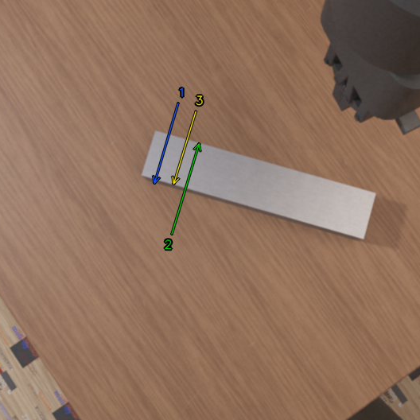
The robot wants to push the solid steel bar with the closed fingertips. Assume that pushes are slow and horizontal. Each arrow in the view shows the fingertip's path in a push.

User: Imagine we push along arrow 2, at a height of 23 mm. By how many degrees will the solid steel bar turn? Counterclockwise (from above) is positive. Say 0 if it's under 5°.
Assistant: -27
